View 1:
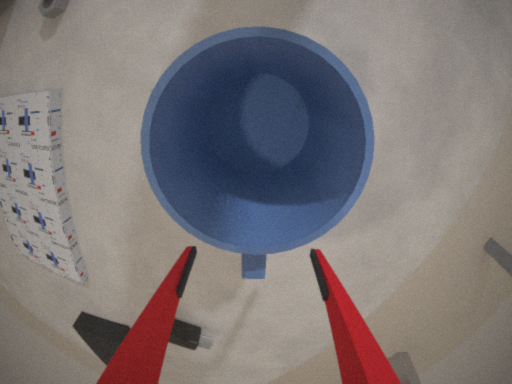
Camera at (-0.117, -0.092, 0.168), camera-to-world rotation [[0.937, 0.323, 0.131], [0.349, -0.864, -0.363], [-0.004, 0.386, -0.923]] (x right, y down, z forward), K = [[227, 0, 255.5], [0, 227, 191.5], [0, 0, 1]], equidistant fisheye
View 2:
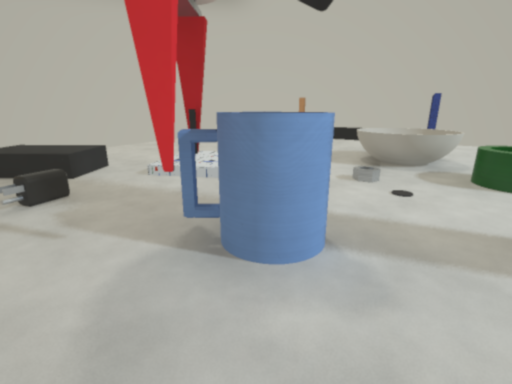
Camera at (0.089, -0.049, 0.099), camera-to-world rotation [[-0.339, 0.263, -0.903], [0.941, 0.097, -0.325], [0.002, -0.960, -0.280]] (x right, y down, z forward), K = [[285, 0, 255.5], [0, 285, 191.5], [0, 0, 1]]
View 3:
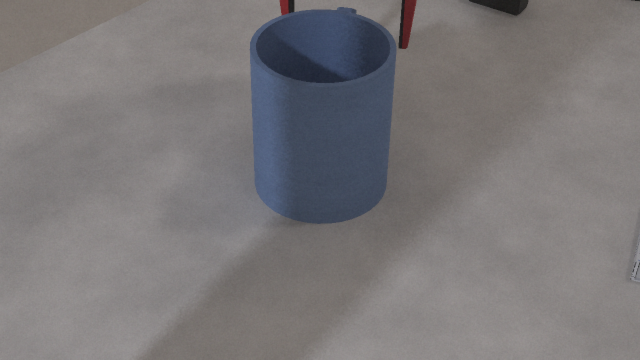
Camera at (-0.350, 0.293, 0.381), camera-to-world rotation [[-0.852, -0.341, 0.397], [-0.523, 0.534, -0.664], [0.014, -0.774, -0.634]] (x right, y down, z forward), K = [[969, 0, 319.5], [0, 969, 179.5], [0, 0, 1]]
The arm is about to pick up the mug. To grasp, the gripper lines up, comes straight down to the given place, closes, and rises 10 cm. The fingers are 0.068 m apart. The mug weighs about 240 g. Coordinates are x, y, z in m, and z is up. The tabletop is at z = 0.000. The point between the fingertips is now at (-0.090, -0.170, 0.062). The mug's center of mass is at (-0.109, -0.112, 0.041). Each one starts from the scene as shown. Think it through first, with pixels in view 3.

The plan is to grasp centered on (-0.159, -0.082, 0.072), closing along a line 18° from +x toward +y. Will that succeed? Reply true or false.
Open fingertips: (313, 121) and (437, 140)
Their height above the table: 0.072 m
Way in: a finger hits the mug at (312, 86).
Answer: false

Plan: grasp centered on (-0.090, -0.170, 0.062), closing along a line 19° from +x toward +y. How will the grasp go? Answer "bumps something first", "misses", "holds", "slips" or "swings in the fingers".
Open fingertips: (293, 33) and (398, 46)
Their height above the table: 0.062 m
Way in: clear.
The fingers overlap it by 0.023 m from their tips.
Width at the pads: 0.011 m
Once gripped, the pads press on it head-on.
Weight: about 240 g
Center of mass: (323, 120), 0.061 m horizontally from the middle of where it's gripped
The pads can hold that.
Answer: holds

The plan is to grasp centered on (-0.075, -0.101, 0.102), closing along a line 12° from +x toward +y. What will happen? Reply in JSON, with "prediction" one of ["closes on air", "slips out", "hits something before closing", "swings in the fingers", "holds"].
Open fingertips: (209, 12) and (320, 34)
Their height above the table: 0.102 m
Way in: clear.
Between the pads: nothing. They close 0.006 m short of it.
Answer: {"prediction": "closes on air"}
